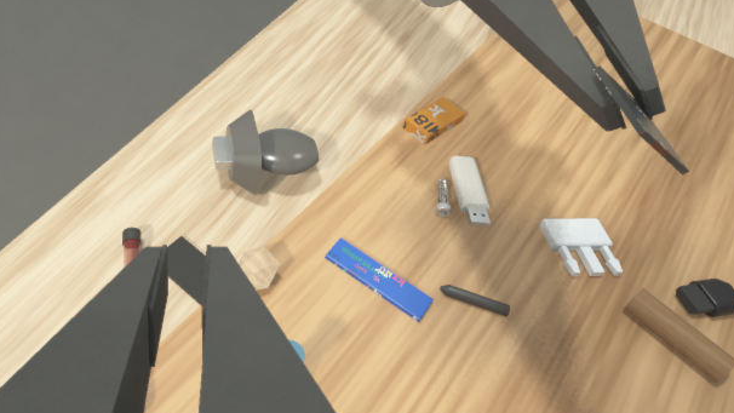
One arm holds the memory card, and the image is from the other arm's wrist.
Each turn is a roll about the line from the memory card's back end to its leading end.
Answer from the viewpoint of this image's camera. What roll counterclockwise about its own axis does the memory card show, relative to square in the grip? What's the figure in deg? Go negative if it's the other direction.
+18
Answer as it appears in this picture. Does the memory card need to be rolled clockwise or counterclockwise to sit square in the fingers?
clockwise
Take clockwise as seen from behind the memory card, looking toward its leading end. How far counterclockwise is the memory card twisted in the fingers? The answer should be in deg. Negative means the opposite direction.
-18
